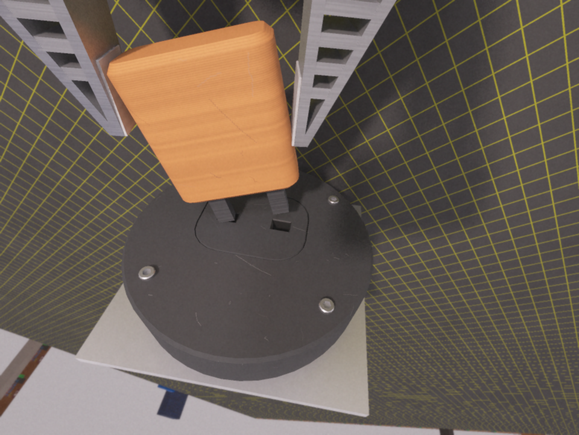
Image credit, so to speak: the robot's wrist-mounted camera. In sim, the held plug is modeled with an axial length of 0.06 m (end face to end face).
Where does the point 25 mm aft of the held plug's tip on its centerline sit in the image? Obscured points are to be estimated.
[234, 162]
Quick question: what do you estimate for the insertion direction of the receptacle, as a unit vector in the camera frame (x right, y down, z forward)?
[-0.09, 0.68, 0.73]
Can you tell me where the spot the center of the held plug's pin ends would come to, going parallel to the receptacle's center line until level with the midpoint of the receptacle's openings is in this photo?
[254, 221]
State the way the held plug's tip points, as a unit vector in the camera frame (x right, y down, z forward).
[0.17, 0.68, 0.71]
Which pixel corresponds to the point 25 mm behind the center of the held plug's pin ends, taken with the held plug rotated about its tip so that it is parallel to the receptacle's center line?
[253, 162]
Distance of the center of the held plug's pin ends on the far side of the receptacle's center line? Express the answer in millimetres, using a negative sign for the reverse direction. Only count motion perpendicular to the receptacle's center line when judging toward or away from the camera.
0
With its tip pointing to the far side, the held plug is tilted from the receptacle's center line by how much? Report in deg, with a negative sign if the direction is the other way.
-3
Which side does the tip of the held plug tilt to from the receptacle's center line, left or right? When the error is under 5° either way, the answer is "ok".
right
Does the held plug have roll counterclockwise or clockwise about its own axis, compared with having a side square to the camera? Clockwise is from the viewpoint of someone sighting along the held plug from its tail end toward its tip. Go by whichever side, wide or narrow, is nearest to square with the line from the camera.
clockwise
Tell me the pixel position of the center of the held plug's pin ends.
[254, 214]
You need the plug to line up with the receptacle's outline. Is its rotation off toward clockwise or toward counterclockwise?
It's off toward counterclockwise.
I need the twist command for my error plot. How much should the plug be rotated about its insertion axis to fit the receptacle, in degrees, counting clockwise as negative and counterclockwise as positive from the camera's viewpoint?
-11°
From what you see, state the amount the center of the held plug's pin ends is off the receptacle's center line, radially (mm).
0
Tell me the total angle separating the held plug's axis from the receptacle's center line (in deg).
15
